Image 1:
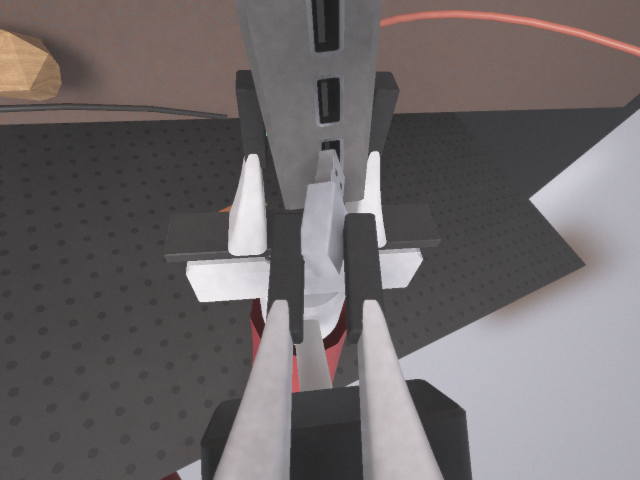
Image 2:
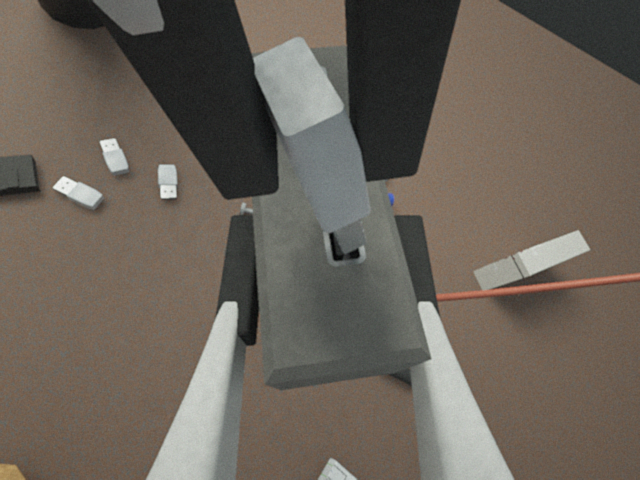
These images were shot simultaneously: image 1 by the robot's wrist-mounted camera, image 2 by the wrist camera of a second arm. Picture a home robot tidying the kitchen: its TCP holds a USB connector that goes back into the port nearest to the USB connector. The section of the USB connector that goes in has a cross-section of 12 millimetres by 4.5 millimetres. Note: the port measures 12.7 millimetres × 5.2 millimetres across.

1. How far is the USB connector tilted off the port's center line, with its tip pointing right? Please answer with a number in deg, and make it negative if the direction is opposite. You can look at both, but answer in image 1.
13
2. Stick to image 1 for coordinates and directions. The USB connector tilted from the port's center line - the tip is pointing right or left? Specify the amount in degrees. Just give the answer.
right, 13 degrees
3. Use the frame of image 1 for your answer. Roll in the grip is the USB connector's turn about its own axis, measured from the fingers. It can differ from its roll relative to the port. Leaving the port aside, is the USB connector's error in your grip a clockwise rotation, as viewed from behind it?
No
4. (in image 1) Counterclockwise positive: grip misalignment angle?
+17°
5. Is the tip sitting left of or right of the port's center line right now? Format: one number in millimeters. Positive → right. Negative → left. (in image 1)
0
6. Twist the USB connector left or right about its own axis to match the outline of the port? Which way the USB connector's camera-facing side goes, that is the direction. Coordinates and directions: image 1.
right
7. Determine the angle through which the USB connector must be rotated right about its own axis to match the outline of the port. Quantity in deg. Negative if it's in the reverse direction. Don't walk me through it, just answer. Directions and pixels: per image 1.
14
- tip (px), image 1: (332, 164)
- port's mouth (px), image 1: (331, 157)
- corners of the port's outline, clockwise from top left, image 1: (321, 142), (340, 139), (340, 170), (323, 173)
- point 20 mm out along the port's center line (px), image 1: (341, 214)
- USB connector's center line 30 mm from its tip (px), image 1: (321, 259)
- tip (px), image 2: (342, 222)
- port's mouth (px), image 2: (341, 229)
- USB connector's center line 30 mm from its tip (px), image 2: (298, 96)
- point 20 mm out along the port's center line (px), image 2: (351, 163)
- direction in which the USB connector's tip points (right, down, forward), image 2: [0.21, 0.40, 0.89]
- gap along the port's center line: 3 mm
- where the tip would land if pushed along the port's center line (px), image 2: (341, 229)
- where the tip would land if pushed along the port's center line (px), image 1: (331, 157)
